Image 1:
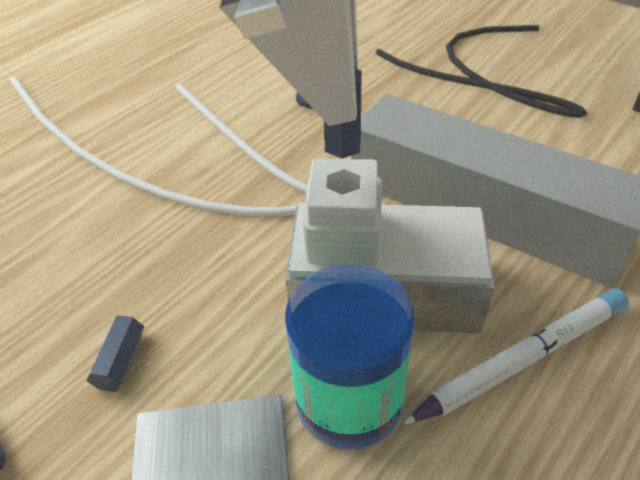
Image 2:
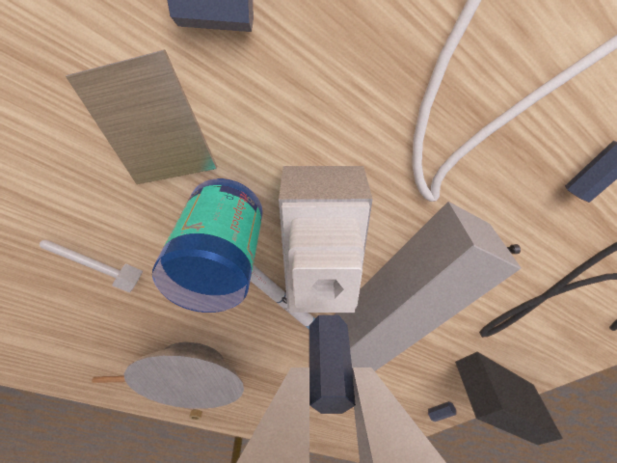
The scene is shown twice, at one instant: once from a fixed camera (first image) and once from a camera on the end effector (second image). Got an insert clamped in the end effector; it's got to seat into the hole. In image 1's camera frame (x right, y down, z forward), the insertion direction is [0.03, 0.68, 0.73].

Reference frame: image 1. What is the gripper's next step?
It's lined up and straight, so push it straight in.
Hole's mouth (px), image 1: [343, 181]
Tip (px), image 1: [342, 146]
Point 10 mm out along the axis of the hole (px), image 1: [343, 160]
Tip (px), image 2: [328, 324]
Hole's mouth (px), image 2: [326, 289]
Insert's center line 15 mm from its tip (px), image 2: [330, 363]
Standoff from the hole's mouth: 16.3 mm
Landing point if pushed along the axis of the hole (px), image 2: [326, 289]
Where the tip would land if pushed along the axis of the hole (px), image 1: [343, 181]

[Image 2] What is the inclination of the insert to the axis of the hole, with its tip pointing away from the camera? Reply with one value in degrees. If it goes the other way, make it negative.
0
